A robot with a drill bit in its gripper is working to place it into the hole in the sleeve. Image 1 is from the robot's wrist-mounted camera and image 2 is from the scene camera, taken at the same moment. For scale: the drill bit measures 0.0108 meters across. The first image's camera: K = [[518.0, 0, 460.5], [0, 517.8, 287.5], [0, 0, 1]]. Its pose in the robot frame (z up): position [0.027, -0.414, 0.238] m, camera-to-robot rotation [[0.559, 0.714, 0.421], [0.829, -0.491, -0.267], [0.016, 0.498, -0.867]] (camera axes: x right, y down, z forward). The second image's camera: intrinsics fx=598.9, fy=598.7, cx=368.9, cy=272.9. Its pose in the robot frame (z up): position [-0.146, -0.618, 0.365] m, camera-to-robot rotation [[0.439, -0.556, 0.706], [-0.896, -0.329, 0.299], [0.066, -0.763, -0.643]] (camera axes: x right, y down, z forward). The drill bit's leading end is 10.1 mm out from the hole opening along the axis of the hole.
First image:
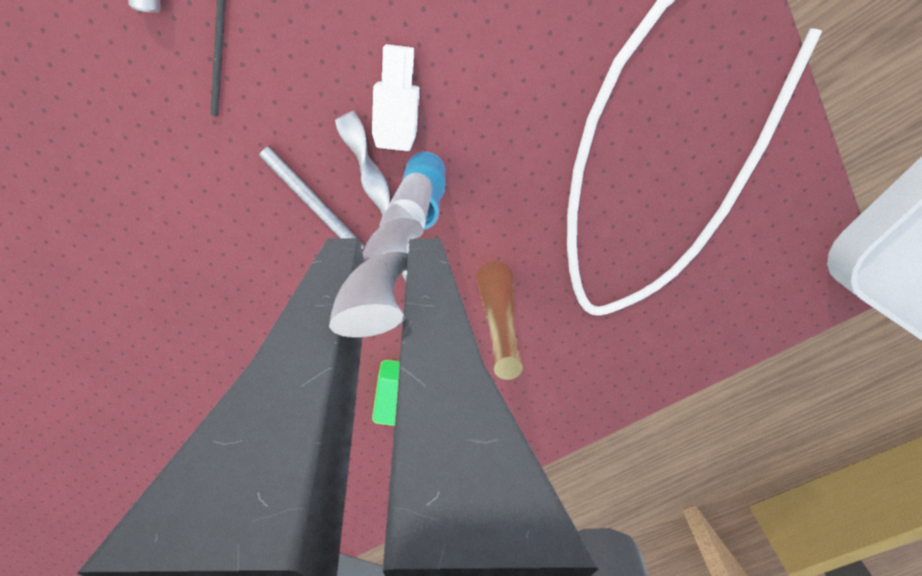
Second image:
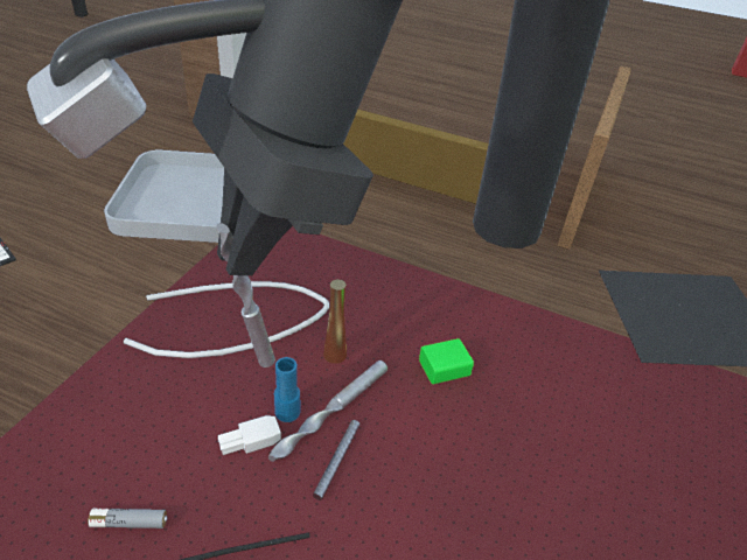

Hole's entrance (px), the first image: (419, 212)
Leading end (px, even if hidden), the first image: (416, 188)
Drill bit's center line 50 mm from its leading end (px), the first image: (404, 219)
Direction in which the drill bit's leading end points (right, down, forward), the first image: [-0.02, -0.35, 0.94]
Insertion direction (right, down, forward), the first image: [-0.02, -0.50, 0.87]
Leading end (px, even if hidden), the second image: (267, 361)
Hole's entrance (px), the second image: (286, 365)
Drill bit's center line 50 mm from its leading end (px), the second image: (250, 311)
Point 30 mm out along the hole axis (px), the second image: (285, 334)
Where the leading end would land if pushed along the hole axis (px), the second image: (268, 371)
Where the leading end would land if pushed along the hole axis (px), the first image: (418, 178)

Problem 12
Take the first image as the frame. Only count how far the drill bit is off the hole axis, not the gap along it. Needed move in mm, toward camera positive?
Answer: -12.9 mm

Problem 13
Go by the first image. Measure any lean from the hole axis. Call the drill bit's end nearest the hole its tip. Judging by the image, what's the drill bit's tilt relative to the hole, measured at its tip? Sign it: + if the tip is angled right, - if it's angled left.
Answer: 2°

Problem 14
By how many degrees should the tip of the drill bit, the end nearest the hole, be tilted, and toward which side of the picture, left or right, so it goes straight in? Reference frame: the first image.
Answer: 2° to the left

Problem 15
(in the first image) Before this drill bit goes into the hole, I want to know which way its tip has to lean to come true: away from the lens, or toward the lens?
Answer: Toward the lens

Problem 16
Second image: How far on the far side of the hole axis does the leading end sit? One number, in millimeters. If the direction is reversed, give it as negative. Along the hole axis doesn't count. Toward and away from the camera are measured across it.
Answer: -4.7

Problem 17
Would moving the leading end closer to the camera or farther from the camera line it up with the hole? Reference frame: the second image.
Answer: Farther

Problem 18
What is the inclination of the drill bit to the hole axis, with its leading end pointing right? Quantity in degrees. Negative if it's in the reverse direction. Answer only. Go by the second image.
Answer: 9

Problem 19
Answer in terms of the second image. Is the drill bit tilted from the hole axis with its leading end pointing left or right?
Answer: Right
